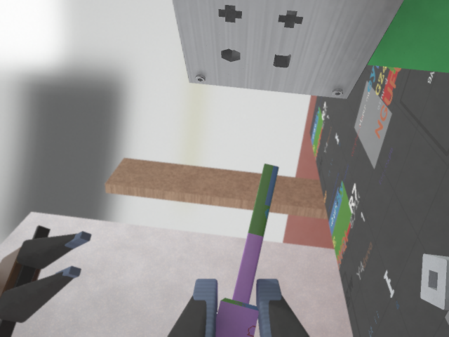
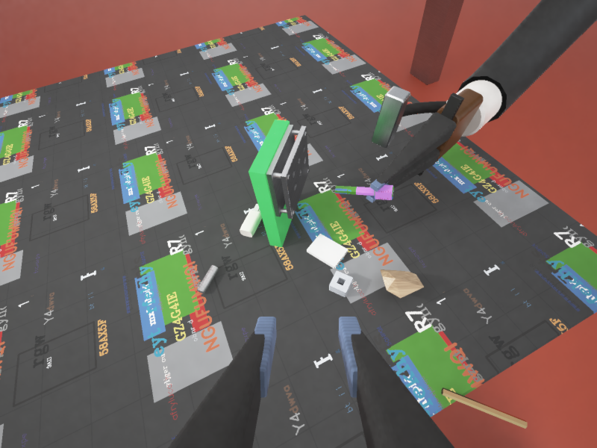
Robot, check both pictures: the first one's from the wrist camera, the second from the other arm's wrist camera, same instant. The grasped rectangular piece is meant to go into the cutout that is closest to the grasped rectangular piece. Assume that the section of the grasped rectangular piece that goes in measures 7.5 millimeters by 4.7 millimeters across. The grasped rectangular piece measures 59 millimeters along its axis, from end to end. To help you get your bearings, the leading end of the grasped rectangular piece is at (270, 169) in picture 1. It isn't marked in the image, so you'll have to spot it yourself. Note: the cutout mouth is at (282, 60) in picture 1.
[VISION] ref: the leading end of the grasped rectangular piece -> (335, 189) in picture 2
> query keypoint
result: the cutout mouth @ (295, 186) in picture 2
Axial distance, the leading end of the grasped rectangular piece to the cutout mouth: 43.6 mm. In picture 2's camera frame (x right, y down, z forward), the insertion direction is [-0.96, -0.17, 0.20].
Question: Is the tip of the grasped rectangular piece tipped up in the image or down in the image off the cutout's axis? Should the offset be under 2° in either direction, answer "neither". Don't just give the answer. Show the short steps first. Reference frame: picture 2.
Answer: Tip at (335, 189)
50 mm back along its center line: (384, 192)
If it were straight, that would be at (383, 196)
The difference has a component of 4.3 px up in the image
At about 0.99 px/mm, that's 4.3 / 0.99 = 4.3 mm
Its rear end leans asin(4.3 / 50) = 5° that way, so its tip points down in the image
Answer: down

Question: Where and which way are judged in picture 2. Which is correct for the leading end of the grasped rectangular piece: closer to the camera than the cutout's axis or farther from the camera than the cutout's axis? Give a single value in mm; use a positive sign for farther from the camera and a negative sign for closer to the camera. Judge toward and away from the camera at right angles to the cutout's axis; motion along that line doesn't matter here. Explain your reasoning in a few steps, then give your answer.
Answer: Picture 2: tip at (335, 189), cutout at (295, 186)
Picture 1: tip at (270, 169), cutout at (282, 60)
Let g be the gap along the axis, d the offset away from picture 2's camera, and s the offset downward in picture 2
s ≈ -3.5 mm
In picture 2 it looks 42.8 mm out along the axis: 0.97 g + 0.24 d = 42.8
In picture 1 it looks -0.5 mm across the axis (right is positive): 0.79 d + 0.61 s = -0.5
Solving: g = 43.6 mm, d = 2.1 mm
Answer: 2.1

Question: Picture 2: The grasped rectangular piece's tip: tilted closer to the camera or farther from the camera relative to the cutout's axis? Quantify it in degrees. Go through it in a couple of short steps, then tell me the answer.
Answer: If it were straight, the grasped rectangular piece would be seen about 84° from end-on
It's seen about 78° from end-on
Its rear end leans 84 - 78 = 6° closer to the camera, so its tip points farther from the camera
Answer: farther, 6°
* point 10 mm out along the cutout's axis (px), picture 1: (279, 84)
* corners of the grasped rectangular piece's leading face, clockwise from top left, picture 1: (264, 163), (279, 166), (276, 174), (262, 171)
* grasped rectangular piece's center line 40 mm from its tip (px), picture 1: (240, 300)
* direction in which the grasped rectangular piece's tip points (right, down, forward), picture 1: [0.25, -0.91, 0.33]
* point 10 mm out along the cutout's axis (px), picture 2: (304, 188)
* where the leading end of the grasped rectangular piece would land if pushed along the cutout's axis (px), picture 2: (296, 183)
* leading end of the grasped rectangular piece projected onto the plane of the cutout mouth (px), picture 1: (281, 53)

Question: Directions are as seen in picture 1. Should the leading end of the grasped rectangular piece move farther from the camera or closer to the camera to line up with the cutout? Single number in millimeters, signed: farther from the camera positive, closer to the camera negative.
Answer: 3.9

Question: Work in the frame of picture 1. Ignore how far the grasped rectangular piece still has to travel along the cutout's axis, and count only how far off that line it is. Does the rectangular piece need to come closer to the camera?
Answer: No.

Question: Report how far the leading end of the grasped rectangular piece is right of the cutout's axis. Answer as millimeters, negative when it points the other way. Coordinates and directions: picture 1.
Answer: -0.5

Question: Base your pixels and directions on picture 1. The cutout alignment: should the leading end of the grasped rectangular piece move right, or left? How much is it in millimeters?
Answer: right, 0.5 mm
